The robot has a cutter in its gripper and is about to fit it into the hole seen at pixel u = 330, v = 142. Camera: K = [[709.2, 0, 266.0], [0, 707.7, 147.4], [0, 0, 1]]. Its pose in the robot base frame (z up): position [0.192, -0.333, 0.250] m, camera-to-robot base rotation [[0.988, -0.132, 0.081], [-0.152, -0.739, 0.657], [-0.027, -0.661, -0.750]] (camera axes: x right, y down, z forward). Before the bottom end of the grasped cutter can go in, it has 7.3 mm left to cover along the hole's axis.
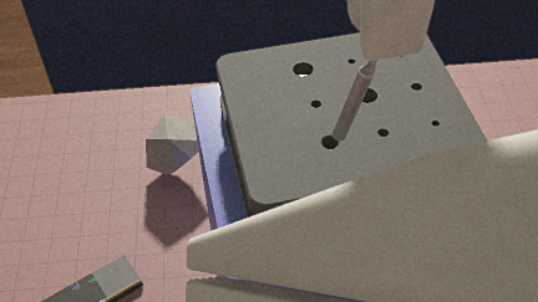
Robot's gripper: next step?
Swing the cutter's rear end 11° left and 8° to the far side, pivoting on its lower end. Shift the cutter 1.9 mm left and 4.4 mm to the far side. Then slide it straight in.
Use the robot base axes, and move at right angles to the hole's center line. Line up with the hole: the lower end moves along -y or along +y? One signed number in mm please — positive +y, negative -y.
4.7
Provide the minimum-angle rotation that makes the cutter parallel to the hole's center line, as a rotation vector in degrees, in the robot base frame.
[-10, -9, 0]
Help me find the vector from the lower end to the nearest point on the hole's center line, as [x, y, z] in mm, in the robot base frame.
[-0.7, 4.7, 0.0]
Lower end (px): (338, 135)
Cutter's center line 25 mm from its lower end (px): (368, 68)
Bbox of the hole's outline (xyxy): [321, 136, 338, 148]
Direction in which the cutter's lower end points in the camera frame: [-0.15, 0.53, 0.83]
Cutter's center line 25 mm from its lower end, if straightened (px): (344, 53)
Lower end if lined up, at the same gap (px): (331, 121)
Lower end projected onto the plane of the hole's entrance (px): (337, 156)
